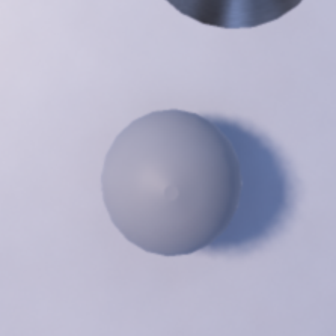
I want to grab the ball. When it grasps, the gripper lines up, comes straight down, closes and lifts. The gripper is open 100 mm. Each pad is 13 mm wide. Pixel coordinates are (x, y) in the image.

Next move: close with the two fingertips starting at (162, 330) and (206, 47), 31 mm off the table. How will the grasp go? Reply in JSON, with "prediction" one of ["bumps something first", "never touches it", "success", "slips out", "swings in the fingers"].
{"prediction": "success"}
